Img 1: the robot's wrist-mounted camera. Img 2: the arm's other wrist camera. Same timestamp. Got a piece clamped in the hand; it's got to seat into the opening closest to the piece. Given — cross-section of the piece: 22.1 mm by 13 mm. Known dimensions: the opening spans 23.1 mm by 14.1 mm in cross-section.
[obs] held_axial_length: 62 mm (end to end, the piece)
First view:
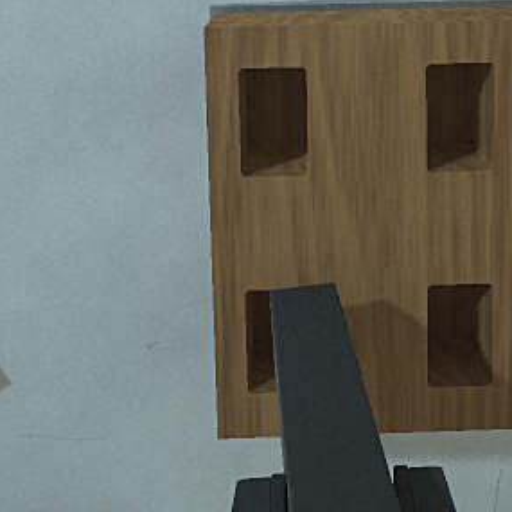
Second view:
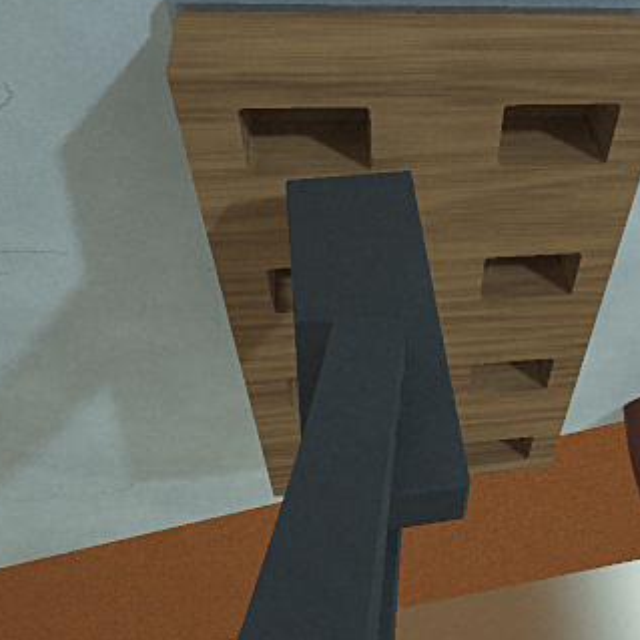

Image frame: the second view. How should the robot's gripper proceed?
Swing the piece's tail end 5.6° toward the camera, pivoting on its tip. Twist it 2.4° clockwise, as seen from its tail end. Move the piece 7 mm left and 6 mm toward the camera. Then push it straight in.
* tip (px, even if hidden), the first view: [305, 338]
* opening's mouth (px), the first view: [279, 341]
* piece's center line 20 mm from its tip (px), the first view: [318, 410]
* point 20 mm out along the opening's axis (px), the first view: [275, 411]
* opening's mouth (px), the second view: [308, 141]
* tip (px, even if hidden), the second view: [351, 199]
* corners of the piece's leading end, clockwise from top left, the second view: [289, 180], [407, 170], [408, 216], [298, 226]
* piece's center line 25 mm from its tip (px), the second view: [365, 306]
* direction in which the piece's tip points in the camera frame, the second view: [-0.19, -0.82, 0.54]
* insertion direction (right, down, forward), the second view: [-0.17, -0.76, 0.62]
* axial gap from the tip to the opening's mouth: 10 mm
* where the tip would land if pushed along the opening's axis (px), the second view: [348, 166]
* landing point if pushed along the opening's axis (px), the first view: [305, 308]

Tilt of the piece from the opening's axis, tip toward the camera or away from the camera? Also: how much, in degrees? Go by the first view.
1.7° away

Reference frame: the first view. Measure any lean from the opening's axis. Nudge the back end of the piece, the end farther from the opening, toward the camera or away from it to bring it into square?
Away from it

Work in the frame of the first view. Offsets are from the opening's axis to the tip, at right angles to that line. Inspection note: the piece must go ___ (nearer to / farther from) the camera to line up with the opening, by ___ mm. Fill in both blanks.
Farther from, 7 mm

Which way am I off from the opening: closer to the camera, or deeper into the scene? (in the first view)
Closer to the camera.

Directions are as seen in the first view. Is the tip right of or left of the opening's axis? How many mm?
5 mm right

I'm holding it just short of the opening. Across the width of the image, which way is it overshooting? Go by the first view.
To the right.
